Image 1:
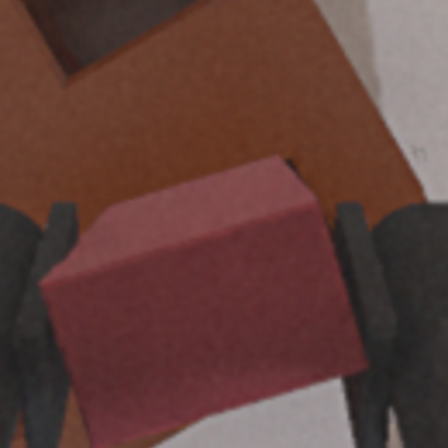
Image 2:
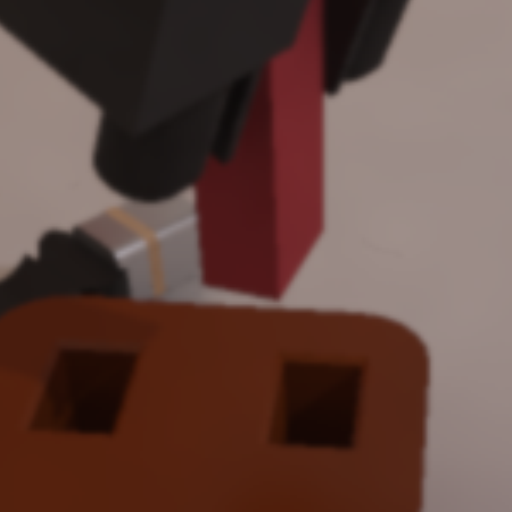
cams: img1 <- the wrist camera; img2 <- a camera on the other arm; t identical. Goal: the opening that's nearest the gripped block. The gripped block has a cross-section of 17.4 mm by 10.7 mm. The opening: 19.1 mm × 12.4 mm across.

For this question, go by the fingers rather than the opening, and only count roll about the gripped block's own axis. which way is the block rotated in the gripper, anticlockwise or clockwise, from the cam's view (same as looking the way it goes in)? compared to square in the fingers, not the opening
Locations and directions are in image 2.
anticlockwise
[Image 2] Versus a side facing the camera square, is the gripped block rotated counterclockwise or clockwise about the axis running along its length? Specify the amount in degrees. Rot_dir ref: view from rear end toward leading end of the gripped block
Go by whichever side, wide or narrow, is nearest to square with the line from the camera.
clockwise, 23 deg
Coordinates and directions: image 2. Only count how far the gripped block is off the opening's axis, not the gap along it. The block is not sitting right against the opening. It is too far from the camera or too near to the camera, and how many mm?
Too near to the camera, by 1 mm.
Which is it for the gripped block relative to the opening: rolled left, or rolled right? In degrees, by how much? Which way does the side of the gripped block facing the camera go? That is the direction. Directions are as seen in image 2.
left, 14 deg
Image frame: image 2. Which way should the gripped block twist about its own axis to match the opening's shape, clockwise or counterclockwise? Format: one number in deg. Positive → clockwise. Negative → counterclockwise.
-14
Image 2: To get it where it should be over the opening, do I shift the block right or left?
right
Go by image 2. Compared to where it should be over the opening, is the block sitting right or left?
left
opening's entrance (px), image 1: [249, 239]
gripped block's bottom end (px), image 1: [208, 231]
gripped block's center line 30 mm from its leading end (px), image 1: [205, 294]
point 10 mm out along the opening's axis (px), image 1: [251, 252]
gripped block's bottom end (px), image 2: [264, 259]
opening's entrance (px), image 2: [316, 398]
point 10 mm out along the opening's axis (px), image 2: [315, 346]
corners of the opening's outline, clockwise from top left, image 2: [282, 355], [362, 360], [352, 444], [266, 439]
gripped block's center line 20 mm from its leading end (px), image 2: [258, 123]
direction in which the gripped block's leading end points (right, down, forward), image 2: [-0.03, 0.71, 0.70]
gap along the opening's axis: 26 mm
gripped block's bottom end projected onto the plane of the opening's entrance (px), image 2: [272, 403]
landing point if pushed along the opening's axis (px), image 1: [212, 202]
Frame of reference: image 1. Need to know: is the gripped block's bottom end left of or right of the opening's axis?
left
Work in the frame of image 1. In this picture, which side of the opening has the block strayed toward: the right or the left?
It has strayed toward the left.
